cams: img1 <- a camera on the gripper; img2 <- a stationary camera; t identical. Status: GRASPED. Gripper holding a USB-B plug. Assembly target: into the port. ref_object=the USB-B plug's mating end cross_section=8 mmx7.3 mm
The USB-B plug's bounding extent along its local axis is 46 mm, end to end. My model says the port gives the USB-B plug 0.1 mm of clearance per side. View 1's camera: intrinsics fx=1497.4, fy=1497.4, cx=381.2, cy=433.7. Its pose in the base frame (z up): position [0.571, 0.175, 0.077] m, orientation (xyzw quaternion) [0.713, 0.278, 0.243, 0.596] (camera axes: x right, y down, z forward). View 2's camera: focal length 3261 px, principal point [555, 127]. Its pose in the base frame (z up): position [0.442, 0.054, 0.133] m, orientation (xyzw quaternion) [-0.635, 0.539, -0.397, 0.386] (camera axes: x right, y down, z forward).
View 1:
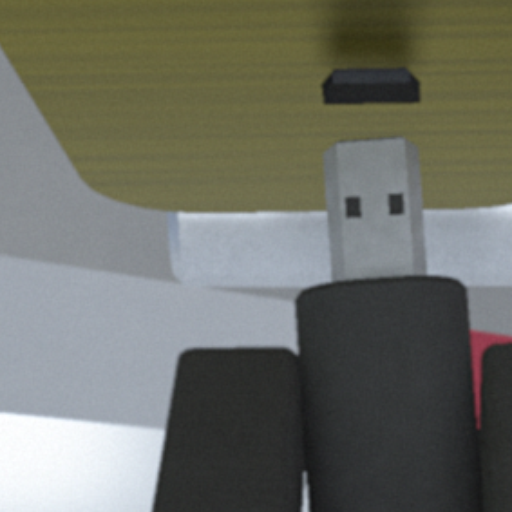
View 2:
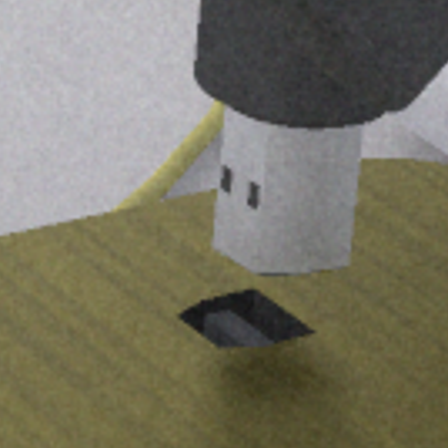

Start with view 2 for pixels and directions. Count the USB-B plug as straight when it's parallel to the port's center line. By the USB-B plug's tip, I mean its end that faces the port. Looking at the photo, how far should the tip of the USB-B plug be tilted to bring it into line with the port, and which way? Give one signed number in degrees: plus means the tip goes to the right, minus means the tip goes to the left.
2°
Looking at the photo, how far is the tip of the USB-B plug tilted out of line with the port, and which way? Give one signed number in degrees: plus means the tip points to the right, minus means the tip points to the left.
-2°
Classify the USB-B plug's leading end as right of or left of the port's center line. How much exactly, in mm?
right, 2.2 mm
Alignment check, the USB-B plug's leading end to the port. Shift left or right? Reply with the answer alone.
left
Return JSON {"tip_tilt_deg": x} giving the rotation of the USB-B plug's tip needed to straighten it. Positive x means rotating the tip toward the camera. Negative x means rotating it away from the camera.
{"tip_tilt_deg": -5}
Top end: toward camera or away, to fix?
toward
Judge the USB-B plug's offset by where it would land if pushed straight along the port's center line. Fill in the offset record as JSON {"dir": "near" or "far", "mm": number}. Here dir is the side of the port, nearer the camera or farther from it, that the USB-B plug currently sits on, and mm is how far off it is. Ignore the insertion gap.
{"dir": "far", "mm": 1.3}
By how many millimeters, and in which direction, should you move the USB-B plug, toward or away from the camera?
1.3 mm toward the camera
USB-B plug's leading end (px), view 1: [370, 150]
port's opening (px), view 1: [371, 86]
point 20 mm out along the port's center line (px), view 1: [374, 320]
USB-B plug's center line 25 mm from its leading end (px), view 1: [391, 444]
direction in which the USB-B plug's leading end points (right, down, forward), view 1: [-0.07, -0.99, 0.09]
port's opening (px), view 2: [241, 320]
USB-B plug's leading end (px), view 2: [275, 256]
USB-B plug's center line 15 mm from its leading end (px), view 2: [295, 57]
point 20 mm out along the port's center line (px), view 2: [256, 62]
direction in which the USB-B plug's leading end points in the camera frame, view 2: [-0.12, 0.95, 0.30]
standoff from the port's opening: 4.6 mm
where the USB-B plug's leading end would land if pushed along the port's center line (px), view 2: [271, 314]
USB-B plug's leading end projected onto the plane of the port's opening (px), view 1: [369, 98]
